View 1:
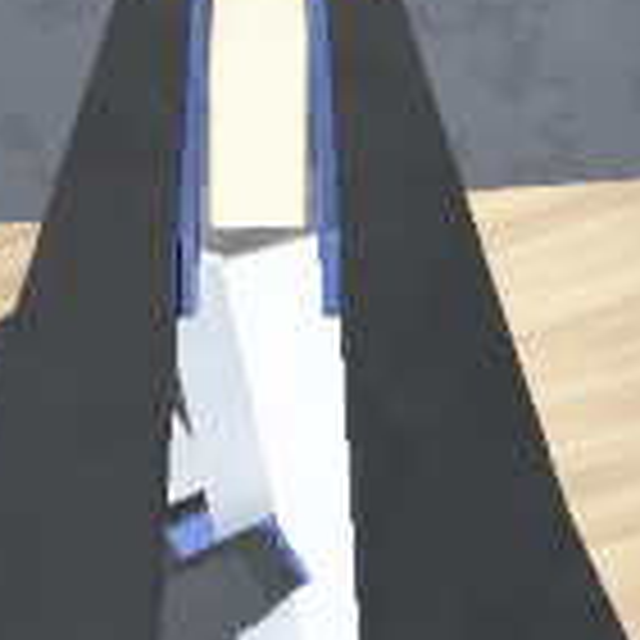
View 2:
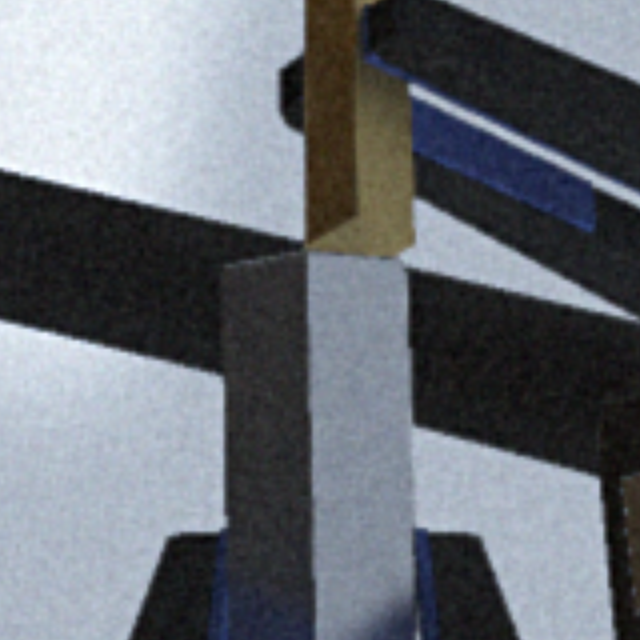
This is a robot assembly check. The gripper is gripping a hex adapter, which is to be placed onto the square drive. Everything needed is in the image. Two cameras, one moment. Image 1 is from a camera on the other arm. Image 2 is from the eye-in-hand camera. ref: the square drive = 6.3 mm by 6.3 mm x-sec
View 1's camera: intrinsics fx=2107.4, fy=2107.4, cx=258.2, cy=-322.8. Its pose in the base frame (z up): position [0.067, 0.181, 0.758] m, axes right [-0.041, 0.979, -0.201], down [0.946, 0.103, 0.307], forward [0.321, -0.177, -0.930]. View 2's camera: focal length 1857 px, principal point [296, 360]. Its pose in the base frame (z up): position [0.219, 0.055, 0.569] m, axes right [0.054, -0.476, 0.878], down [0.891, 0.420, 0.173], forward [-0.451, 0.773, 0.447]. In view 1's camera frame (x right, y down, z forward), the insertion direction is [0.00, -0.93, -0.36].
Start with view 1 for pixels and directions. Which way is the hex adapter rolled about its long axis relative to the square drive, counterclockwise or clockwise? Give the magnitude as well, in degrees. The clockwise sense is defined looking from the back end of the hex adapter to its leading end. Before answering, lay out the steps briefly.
Across its leading end, its midline runs from [167, 214] to [344, 203]
Matched to the square drive, that would run from [162, 225] to [346, 192]
So it's rolled about 16° counterclockwise
Final answer: counterclockwise, 16 deg

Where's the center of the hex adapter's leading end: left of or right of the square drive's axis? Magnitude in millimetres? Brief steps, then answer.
Leading end at [254, 209], square drive at [258, 198]
Gap along the axis ≈ 4.2 mm
Pushed straight on, it lands at [254, 158]
Its miss has a component of 4.3 px left
Scale that way ≈ 14.51 px/mm
Offset = 4.3 / 14.51 = 0.3 mm
Final answer: left, 0.3 mm

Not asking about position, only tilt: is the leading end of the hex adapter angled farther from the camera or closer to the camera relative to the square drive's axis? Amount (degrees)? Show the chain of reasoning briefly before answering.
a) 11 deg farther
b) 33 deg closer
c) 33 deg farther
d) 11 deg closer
Leading end at [254, 209]
30 mm back along its center line: [335, 590]
If it were straight, that would be at [254, 543]
The difference has a component of 59.3 px closer to the camera
At about 10.1 px/mm, that's 59.3 / 10.1 = 5.9 mm
Its back end leans asin(5.9 / 30) = 11° that way, so its leading end points farther from the camera
Final answer: a

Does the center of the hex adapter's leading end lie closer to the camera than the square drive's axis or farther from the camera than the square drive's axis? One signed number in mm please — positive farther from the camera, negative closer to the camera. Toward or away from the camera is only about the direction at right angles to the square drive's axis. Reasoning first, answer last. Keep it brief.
View 1: leading end at [254, 209], square drive at [258, 198]
View 2: leading end at [316, 272], square drive at [360, 246]
Let g be the gap along the axis, d the offset away from view 1's camera, and s the offset to the right in view 1
s ≈ -0.3 mm
In view 1 it looks 0.7 mm out along the axis: 0.82 g - 0.57 d = 0.7
In view 2 it looks -3.3 mm across the axis (right is positive): -0.74 d - 0.67 s = -3.3
Solving: g = 4.1 mm, d = 4.7 mm
Final answer: 4.7
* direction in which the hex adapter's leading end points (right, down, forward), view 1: [-0.20, -0.97, -0.16]
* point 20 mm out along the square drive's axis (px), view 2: [364, 484]
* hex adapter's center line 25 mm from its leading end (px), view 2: [324, 609]
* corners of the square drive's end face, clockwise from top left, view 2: [302, 248], [356, 216], [418, 243], [363, 274]
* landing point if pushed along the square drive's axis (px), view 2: [315, 224]
